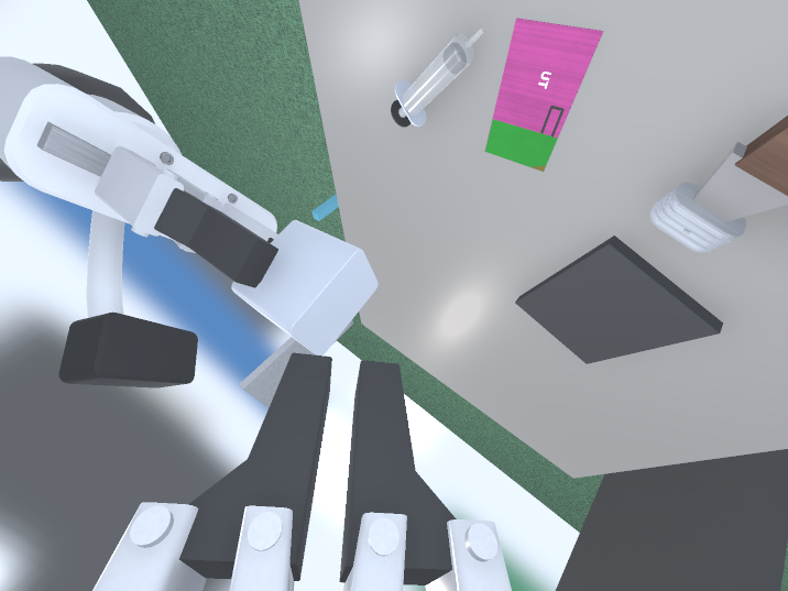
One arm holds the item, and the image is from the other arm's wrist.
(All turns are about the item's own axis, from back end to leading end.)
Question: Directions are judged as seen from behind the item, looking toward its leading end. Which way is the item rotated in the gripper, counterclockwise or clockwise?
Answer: counterclockwise
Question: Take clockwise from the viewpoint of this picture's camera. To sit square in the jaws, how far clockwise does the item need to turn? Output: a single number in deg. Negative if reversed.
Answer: -20
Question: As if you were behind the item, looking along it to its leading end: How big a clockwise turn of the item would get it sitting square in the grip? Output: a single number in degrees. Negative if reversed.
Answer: 20
